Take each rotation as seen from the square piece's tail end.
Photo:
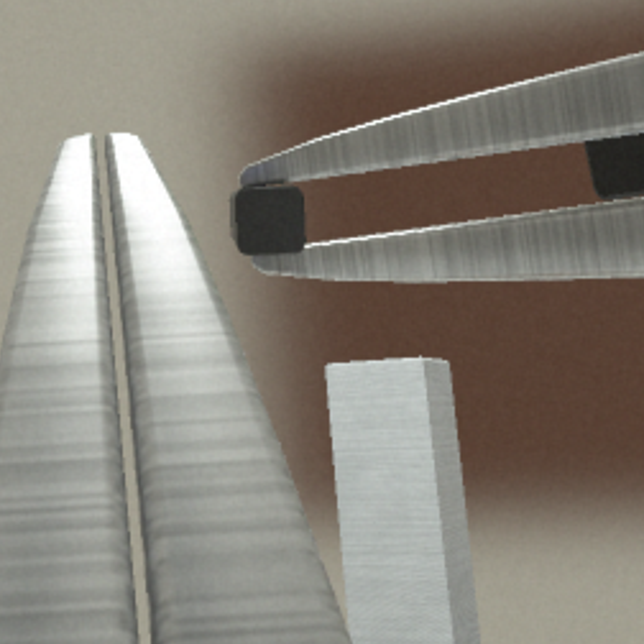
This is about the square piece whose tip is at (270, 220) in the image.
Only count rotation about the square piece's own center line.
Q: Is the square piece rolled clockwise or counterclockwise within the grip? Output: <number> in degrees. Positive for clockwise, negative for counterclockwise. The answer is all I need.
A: -5

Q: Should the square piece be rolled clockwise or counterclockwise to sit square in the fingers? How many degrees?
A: clockwise, 5°
